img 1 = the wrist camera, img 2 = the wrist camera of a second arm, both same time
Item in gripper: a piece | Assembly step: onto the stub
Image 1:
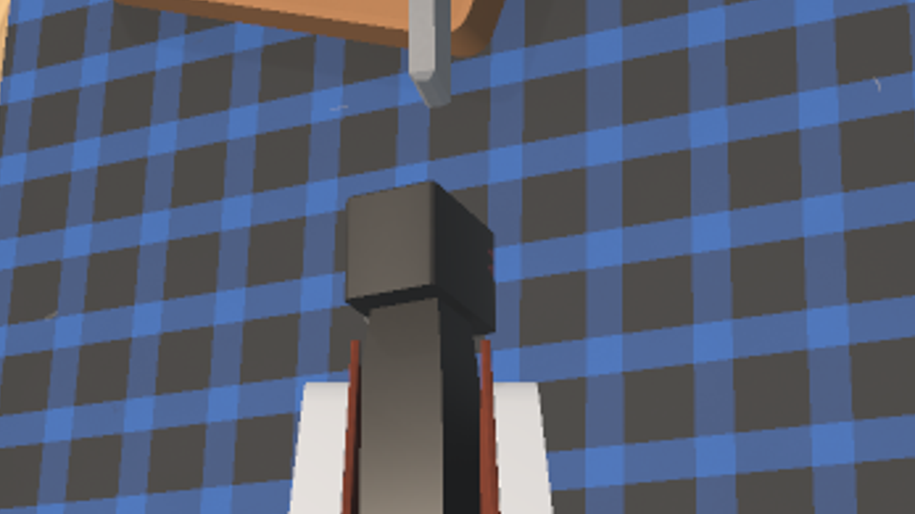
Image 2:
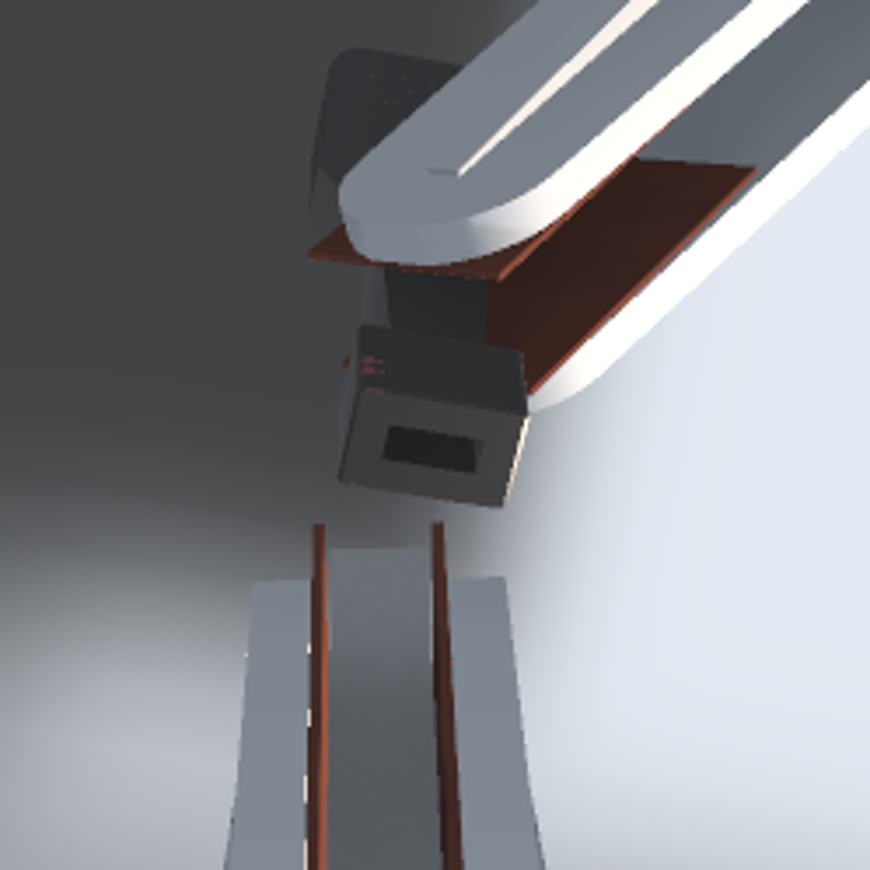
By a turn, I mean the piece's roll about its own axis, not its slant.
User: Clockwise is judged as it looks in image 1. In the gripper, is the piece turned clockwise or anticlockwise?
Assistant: anticlockwise
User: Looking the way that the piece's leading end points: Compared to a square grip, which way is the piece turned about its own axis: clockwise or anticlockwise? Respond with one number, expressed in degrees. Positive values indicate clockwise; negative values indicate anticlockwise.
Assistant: -26
